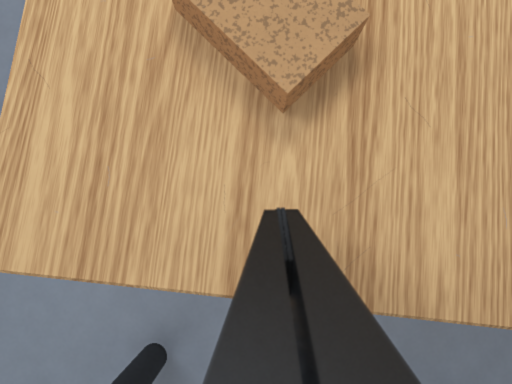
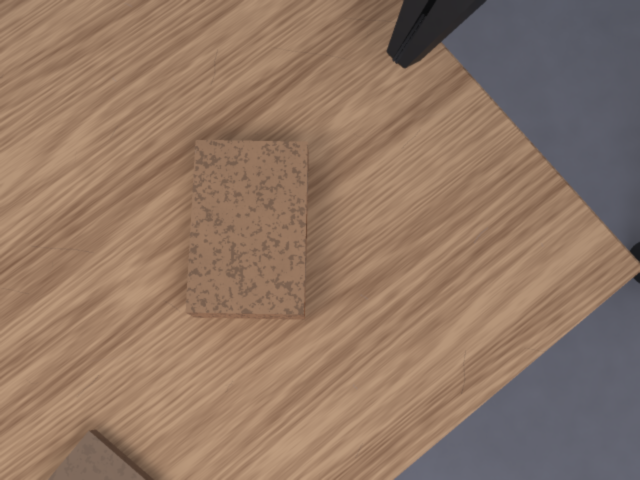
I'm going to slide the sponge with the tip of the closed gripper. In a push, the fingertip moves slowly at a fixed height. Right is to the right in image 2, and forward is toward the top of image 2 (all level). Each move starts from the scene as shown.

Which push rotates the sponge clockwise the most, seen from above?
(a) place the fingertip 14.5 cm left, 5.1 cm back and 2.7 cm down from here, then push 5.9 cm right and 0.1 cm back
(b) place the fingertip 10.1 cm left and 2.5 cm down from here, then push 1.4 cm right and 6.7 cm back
(a)
